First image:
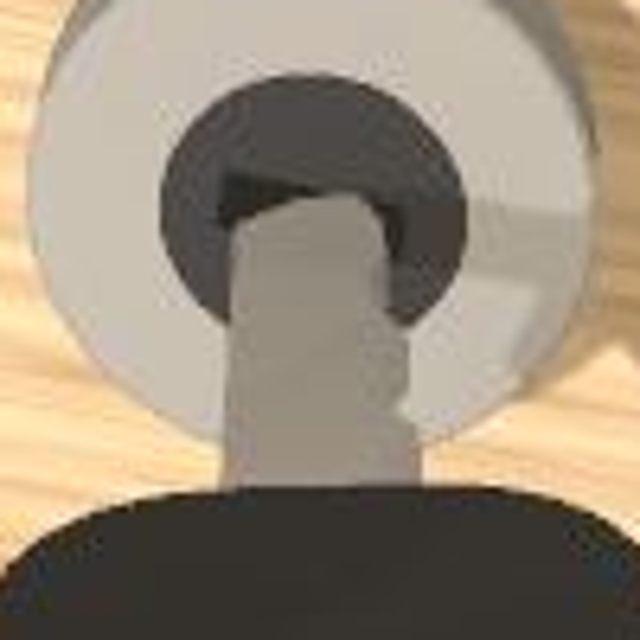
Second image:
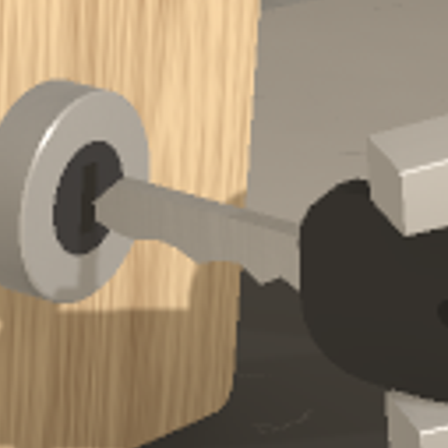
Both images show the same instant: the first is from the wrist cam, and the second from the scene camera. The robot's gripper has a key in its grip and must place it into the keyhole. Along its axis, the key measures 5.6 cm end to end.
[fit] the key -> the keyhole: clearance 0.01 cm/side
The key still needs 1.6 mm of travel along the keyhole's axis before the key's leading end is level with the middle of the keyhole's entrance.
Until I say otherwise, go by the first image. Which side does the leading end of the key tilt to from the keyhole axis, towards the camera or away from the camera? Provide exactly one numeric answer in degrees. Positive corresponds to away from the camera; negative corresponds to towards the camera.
2
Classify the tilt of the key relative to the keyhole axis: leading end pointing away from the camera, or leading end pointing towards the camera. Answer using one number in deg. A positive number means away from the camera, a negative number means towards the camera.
2
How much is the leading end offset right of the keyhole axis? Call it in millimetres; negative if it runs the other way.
1
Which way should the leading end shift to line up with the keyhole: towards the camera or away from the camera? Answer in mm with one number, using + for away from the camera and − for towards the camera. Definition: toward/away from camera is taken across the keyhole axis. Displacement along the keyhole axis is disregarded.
1
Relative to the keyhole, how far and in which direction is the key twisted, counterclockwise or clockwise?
It's twisted 14° counterclockwise.
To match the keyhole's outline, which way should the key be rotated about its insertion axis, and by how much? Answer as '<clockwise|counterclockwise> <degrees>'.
clockwise 14
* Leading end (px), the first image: [332, 223]
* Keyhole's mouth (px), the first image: [314, 217]
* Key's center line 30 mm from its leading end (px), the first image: [329, 524]
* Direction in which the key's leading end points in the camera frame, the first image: [-0.09, -0.57, 0.82]
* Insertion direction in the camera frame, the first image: [-0.06, -0.59, 0.81]
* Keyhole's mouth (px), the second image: [88, 198]
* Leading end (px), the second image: [101, 206]
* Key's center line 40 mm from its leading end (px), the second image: [379, 284]
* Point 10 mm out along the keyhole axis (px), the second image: [153, 215]
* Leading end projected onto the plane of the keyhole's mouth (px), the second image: [90, 203]
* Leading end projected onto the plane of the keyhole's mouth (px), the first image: [333, 209]
